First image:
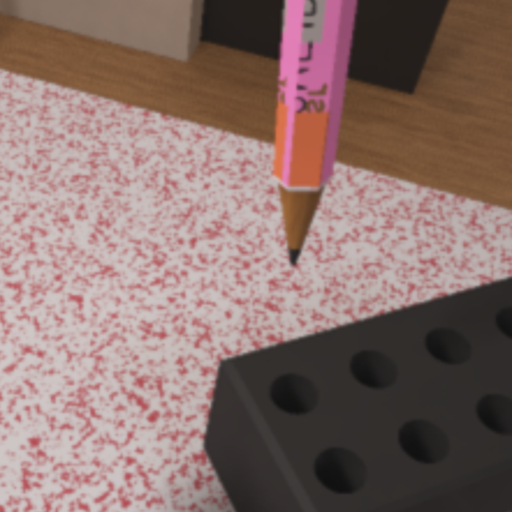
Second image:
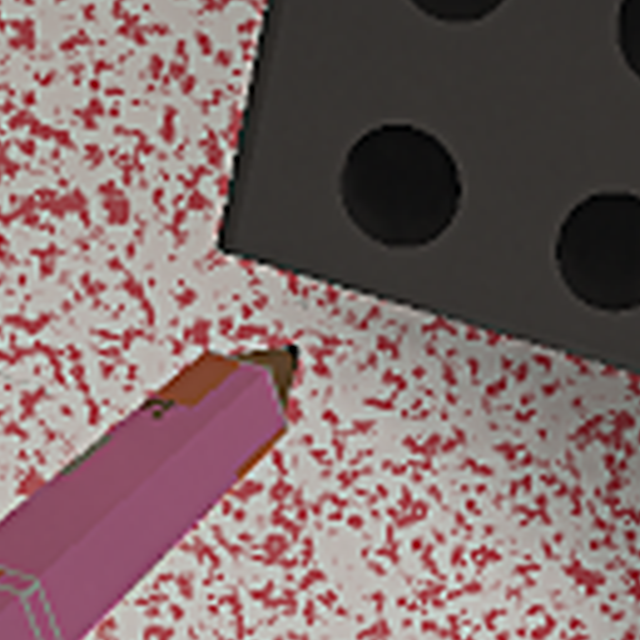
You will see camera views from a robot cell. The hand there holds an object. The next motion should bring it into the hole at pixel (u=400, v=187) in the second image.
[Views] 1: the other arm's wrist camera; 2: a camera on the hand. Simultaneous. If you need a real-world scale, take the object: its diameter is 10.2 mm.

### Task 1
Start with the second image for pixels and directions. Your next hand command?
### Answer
Tilt the object's back end 11 degrees to the right, pivoting on its leading end. Shift the object 0.0073 m to the right and 0.0050 m toward the top of the picture. Then slide it straight in.
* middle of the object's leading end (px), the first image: (293, 265)
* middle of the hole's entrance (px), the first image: (294, 393)
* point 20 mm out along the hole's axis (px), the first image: (314, 339)
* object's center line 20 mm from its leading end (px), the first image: (303, 166)
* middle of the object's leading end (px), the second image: (294, 351)
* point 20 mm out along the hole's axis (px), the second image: (388, 237)
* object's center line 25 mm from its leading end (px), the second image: (201, 436)
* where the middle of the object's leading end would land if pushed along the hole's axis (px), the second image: (331, 239)
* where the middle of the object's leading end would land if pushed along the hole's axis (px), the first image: (258, 384)
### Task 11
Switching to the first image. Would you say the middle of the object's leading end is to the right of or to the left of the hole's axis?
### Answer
left
